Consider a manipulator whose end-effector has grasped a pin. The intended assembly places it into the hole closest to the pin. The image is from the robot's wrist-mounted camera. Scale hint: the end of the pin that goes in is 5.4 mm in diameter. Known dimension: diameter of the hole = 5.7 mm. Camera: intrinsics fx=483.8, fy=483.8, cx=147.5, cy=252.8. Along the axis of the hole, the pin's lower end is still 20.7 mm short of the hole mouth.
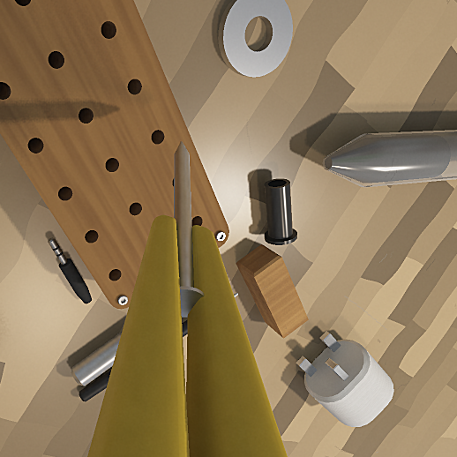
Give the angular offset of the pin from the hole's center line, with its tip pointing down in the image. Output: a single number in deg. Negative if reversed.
-31

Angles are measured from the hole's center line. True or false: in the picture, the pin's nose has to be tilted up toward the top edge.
False

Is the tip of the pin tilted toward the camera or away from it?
away

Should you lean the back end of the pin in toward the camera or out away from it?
away
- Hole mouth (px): [157, 137]
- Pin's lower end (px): [181, 142]
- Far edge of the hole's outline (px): [163, 139]
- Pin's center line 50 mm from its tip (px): [183, 241]
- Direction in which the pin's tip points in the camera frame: [0.04, -0.73, 0.68]
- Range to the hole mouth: 19.7 cm
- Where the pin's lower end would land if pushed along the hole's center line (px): [159, 132]
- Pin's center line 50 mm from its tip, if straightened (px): [259, 175]
